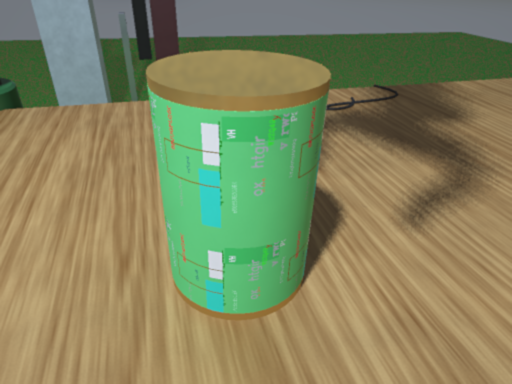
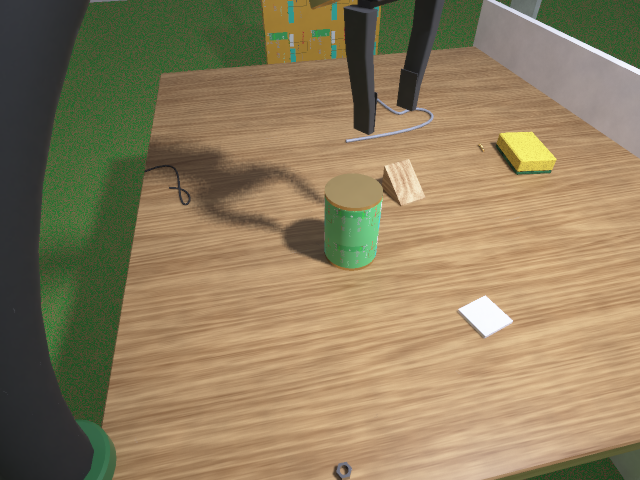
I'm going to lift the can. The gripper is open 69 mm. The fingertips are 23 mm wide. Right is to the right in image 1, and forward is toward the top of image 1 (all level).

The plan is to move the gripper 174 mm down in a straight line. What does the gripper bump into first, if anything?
The can
